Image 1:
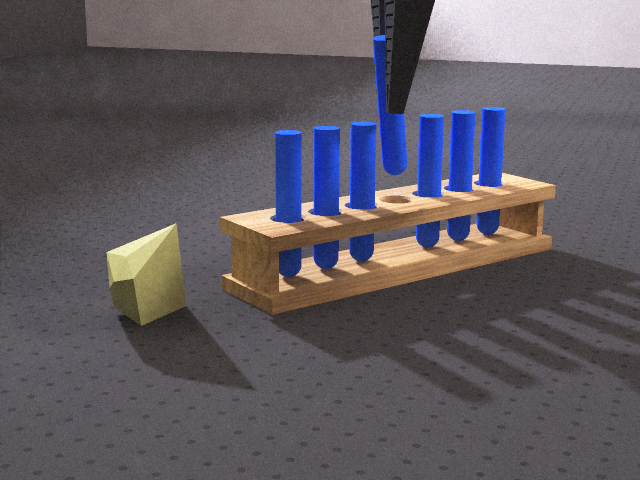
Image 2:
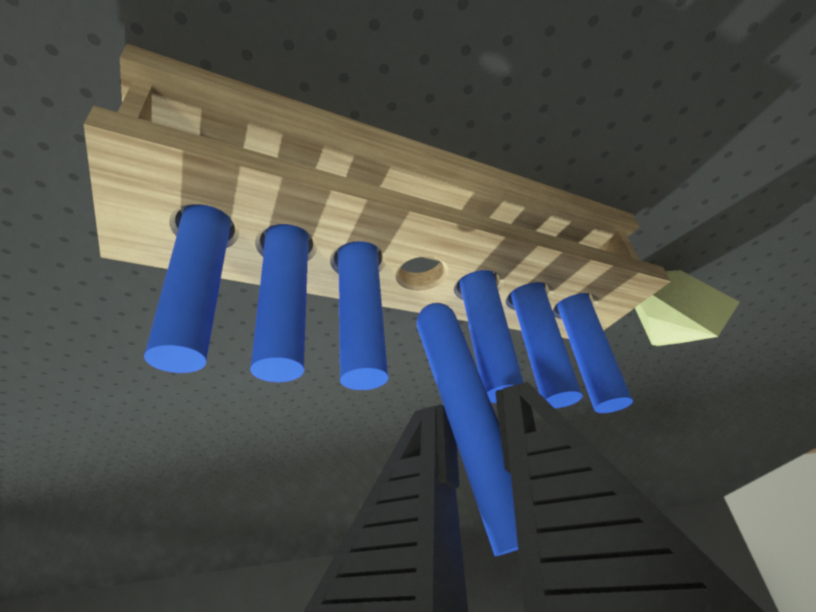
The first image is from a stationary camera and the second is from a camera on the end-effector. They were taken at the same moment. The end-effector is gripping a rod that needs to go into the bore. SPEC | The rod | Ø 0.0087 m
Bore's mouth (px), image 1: (396, 199)
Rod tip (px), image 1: (395, 174)
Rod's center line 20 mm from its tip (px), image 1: (391, 120)
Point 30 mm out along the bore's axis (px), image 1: (398, 116)
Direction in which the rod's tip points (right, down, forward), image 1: [0.10, 0.91, 0.40]
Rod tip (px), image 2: (431, 306)
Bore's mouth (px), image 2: (421, 274)
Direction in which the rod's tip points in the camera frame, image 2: [-0.27, -0.80, 0.54]
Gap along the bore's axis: 9 mm
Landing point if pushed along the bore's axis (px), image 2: (425, 274)
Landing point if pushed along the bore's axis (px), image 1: (395, 199)

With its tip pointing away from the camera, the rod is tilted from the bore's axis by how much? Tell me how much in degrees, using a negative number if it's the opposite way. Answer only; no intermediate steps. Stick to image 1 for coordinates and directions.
8

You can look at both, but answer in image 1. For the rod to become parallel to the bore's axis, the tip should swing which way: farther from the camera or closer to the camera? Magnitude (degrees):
Closer, 8°

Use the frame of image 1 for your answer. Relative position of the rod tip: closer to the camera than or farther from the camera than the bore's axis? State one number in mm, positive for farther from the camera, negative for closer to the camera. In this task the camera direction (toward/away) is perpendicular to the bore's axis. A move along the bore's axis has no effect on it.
-1

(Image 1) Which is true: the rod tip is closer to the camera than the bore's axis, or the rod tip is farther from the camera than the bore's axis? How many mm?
Closer, 1 mm

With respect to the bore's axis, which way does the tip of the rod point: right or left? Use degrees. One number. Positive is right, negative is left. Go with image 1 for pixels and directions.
5

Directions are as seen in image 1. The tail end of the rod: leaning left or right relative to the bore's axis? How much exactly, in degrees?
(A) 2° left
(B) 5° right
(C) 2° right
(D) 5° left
D

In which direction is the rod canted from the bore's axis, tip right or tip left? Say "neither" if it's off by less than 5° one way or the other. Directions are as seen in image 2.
Left

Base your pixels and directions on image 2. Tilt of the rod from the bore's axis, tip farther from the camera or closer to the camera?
Closer

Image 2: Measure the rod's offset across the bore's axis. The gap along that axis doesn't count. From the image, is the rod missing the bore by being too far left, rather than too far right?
No
